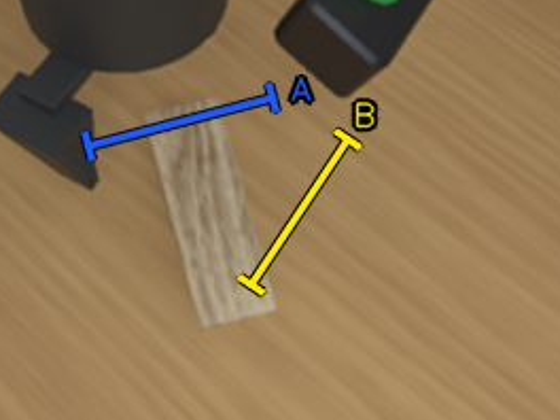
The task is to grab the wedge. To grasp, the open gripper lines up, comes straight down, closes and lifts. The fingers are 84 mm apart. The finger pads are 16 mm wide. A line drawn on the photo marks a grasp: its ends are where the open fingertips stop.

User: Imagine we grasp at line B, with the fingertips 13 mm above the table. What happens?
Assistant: The fingers miss it, and close on air.
